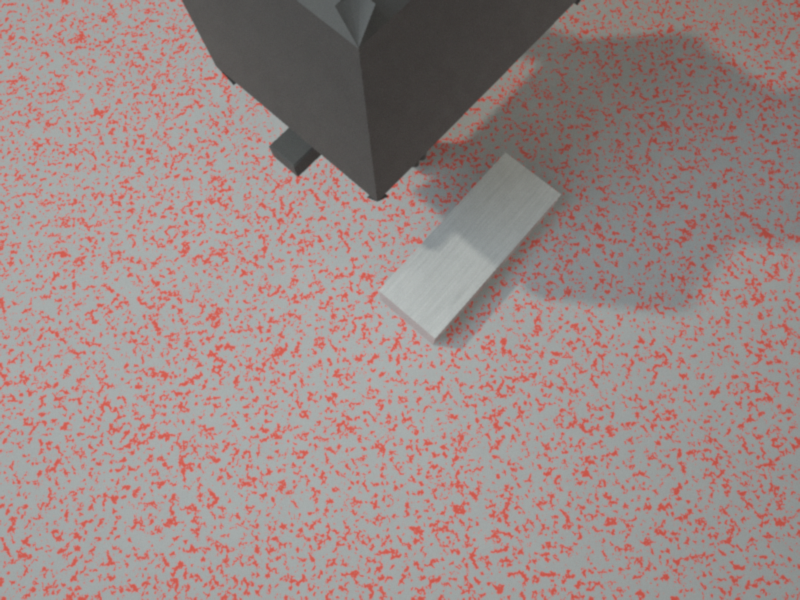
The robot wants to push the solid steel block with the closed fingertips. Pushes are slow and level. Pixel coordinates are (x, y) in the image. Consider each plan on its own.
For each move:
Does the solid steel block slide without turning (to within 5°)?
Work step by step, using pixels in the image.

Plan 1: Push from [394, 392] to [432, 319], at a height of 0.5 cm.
Center of mass: [469, 247]
The line of the push goes through the center of mass.
That leaves almost no lever to turn it.
Answer: Yes

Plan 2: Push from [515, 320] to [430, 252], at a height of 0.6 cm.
Center of mass: [469, 247]
Looking along the push, its line passes 1.0 cm left of the center of mass.
Pushing on the left turns it clockwise.
Answer: No
